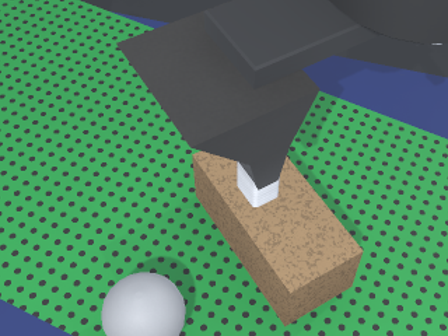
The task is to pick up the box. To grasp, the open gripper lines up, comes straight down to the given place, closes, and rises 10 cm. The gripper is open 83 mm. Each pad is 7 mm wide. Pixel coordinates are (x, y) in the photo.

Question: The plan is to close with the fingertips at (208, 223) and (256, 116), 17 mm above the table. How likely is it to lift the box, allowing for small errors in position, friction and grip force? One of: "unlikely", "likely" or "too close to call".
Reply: unlikely
